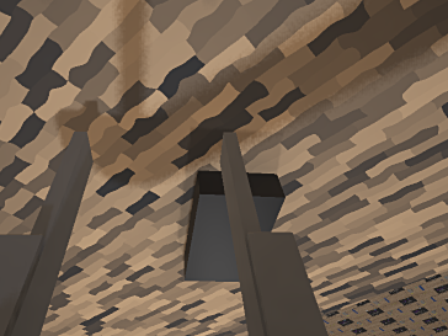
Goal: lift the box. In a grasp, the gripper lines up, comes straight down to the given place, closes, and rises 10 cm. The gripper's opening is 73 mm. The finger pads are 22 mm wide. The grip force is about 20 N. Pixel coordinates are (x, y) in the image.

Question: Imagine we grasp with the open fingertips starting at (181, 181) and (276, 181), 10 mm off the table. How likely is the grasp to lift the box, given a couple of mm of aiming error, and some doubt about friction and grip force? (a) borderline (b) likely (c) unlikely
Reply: c
